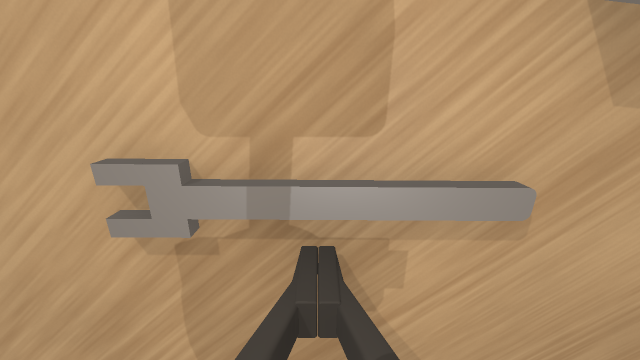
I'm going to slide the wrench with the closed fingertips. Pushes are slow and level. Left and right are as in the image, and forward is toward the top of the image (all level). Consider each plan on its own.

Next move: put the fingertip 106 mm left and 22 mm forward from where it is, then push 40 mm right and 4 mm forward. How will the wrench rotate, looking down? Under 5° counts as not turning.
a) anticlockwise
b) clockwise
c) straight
c

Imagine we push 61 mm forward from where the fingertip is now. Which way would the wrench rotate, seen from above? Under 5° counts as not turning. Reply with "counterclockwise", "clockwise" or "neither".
counterclockwise
